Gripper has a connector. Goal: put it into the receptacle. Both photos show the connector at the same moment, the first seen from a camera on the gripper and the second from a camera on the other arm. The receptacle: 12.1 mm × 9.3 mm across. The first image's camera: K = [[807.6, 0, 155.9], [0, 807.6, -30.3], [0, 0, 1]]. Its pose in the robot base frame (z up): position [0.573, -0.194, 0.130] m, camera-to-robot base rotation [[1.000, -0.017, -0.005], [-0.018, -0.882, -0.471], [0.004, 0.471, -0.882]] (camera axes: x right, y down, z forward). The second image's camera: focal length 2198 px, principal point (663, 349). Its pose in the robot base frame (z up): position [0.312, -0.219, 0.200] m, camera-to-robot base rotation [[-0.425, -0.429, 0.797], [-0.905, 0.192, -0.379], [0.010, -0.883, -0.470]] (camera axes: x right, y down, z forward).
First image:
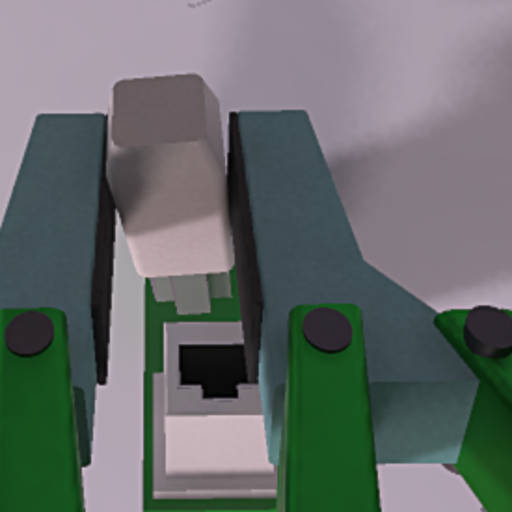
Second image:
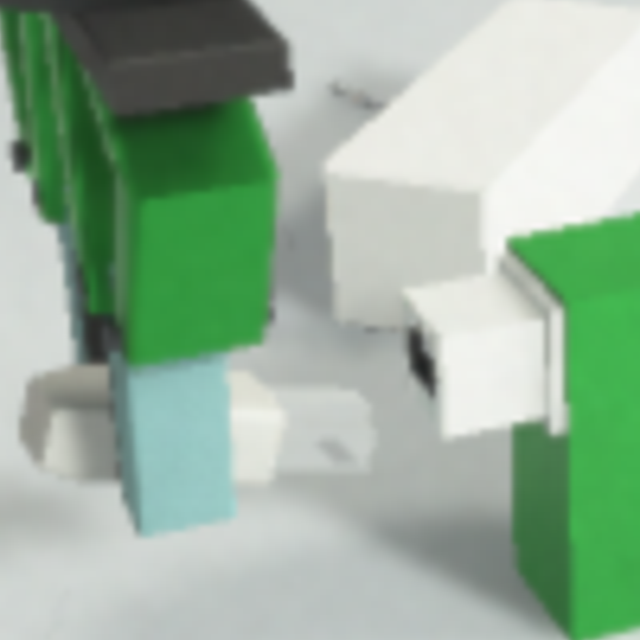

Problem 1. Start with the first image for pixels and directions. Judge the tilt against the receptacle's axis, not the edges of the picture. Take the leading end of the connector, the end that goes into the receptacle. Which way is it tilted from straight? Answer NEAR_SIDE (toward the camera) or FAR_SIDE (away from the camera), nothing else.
FAR_SIDE
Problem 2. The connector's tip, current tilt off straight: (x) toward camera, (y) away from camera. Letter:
y
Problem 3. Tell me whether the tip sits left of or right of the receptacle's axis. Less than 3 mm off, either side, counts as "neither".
left
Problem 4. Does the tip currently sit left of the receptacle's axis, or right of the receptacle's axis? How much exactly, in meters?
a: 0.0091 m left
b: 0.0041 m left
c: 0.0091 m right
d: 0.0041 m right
b
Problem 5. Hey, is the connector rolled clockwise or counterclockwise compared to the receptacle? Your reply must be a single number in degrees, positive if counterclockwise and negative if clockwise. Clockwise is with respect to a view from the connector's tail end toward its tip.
0
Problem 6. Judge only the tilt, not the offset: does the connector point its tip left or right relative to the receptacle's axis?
right
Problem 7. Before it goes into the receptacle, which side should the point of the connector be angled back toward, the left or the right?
It should be angled back toward the left.
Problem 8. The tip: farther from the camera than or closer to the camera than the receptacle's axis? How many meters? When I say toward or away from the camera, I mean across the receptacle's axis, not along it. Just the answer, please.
0.0064 m farther
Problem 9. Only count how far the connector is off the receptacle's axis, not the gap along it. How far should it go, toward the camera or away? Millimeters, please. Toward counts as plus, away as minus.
+6.4 mm
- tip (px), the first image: (192, 278)
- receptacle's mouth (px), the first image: (217, 364)
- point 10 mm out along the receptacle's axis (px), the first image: (218, 321)
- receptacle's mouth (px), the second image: (421, 364)
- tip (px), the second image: (356, 431)
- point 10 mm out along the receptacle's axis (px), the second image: (355, 377)
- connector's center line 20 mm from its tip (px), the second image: (226, 427)
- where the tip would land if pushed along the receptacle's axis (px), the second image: (432, 415)
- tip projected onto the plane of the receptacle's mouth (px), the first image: (192, 328)
